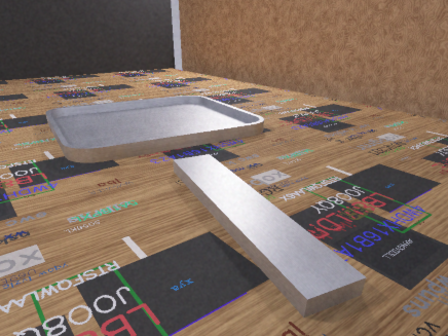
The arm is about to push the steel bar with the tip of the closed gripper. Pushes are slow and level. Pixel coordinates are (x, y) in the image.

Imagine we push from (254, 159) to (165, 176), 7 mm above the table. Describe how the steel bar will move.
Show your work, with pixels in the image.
In the image, it goes mostly left.
The center of mass is at (240, 208).
The push's line passes above the center of mass.
Pushing left, above the center of mass, turns it counterclockwise.
Answer: It slides, and turns counterclockwise by about 25° (seen from above).
